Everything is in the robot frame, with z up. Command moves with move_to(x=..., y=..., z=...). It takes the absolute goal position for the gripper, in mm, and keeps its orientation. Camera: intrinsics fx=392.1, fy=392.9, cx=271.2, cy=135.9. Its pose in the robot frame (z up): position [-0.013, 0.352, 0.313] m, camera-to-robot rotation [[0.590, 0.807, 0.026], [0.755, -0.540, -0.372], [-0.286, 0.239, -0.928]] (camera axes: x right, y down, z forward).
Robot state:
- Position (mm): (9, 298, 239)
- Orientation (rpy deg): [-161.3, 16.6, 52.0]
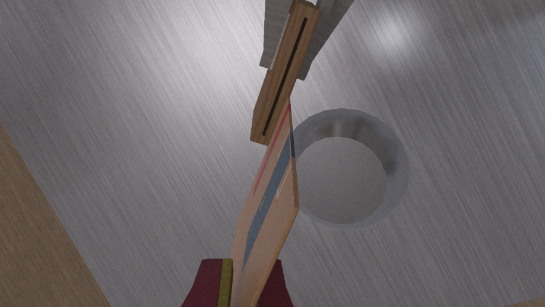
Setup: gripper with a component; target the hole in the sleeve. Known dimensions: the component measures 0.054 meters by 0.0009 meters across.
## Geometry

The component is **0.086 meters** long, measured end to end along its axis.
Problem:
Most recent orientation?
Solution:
[-161.3, 16.6, 52.0]
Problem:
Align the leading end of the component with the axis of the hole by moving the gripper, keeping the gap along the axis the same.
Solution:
move_to(x=-4, y=320, z=240)
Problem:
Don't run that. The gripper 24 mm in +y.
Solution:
move_to(x=9, y=322, z=239)
